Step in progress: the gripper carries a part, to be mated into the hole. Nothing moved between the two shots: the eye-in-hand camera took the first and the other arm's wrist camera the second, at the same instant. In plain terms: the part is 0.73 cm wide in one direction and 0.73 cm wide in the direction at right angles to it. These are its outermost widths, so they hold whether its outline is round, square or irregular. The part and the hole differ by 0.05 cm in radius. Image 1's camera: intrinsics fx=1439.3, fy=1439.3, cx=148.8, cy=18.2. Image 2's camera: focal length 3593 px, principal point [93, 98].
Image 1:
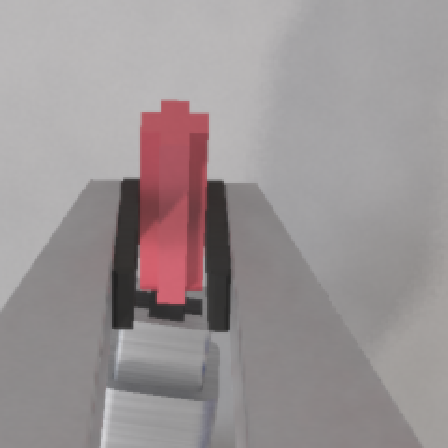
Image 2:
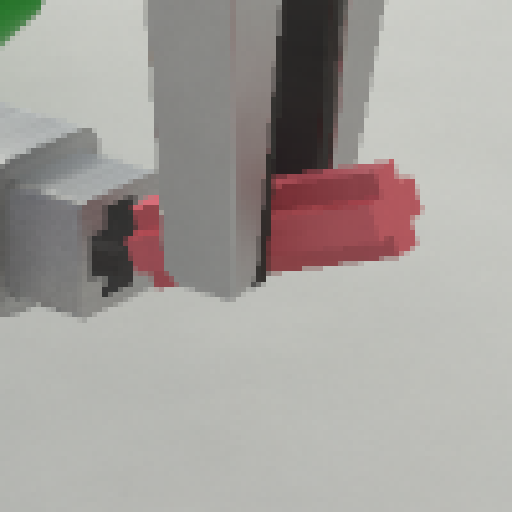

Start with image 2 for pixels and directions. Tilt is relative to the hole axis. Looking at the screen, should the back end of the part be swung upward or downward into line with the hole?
downward

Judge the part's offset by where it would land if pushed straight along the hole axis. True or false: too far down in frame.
False

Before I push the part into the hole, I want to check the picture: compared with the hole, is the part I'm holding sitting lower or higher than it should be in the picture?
higher
